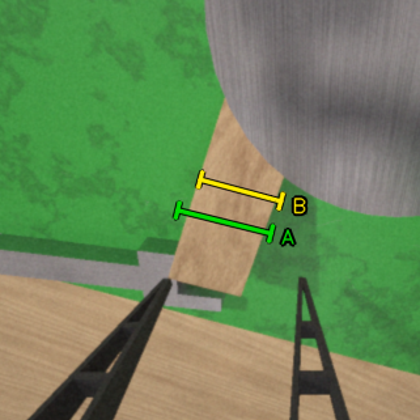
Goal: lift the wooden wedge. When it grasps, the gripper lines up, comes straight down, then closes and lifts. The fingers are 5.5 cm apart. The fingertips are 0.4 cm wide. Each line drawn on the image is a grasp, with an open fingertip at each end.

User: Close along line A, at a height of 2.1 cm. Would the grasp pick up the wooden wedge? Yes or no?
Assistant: Yes
